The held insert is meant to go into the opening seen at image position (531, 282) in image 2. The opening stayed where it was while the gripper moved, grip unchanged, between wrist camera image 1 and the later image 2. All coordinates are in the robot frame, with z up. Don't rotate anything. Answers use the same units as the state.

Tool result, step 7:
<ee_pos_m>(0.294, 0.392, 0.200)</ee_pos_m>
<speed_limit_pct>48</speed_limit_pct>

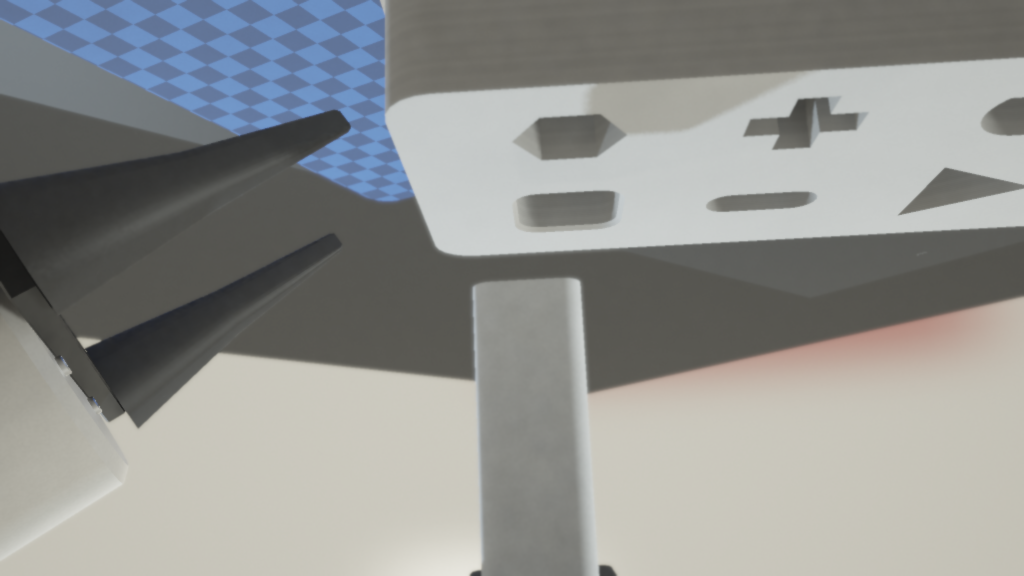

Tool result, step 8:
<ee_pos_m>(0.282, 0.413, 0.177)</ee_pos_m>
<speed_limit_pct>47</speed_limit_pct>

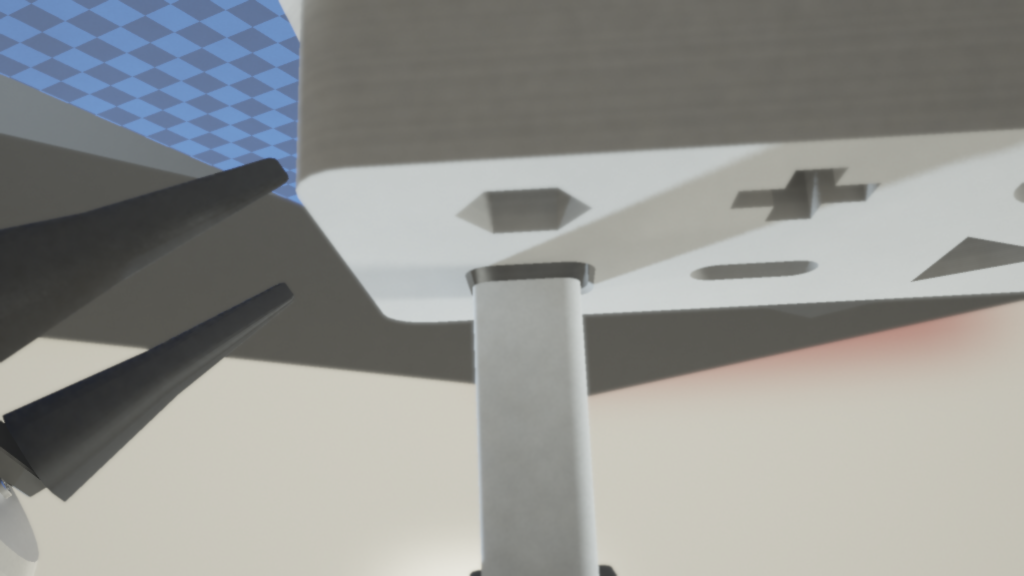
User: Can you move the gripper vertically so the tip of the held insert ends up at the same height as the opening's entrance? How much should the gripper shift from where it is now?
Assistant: (0.000, 0.000, -0.003)
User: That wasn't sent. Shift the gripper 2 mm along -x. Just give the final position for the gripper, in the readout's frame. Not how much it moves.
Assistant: (0.280, 0.413, 0.177)
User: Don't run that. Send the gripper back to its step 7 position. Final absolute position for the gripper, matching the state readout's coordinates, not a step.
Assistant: (0.294, 0.392, 0.200)
